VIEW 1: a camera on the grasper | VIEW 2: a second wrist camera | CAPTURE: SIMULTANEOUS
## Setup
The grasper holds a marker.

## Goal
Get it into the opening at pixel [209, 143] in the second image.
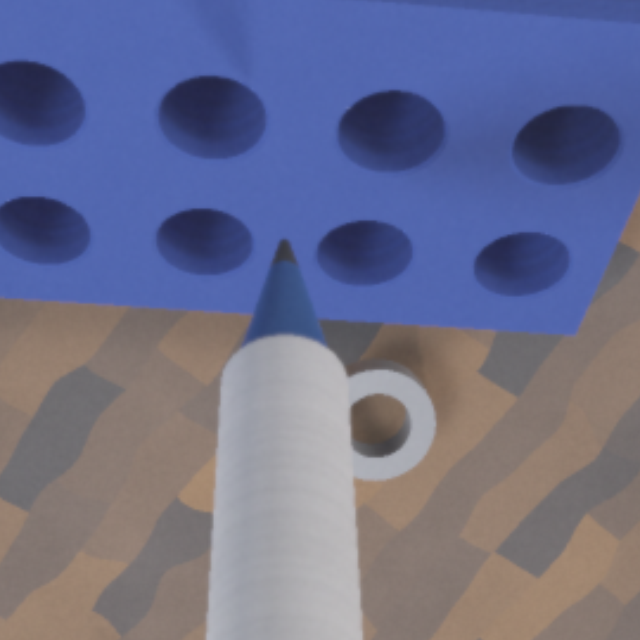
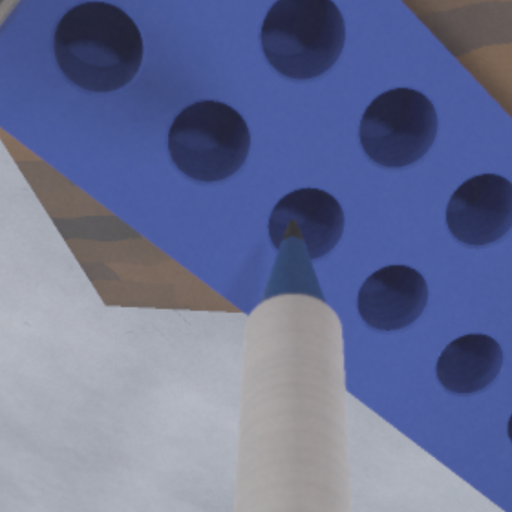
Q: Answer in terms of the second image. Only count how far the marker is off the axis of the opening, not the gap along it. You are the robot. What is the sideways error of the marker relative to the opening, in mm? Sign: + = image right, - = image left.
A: +10.0 mm
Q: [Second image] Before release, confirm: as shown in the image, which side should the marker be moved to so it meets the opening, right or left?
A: Left
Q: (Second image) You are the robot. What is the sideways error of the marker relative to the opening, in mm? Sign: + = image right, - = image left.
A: +10.0 mm
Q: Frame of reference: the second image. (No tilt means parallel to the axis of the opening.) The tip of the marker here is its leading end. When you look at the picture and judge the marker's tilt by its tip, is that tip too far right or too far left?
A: The tip is too far right.
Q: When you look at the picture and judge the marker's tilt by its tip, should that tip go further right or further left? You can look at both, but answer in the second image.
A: The tip should go further left.
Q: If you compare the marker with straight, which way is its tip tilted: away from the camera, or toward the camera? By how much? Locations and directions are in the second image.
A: Toward the camera, 8 degrees
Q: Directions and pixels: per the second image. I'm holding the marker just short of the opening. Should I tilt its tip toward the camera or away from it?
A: Away from the camera.
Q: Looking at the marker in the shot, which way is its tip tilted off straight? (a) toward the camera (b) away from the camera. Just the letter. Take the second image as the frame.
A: a
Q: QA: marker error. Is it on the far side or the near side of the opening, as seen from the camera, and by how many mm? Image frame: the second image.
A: Far side, 12.4 mm
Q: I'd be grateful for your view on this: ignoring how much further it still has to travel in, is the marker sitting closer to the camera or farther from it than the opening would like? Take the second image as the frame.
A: farther
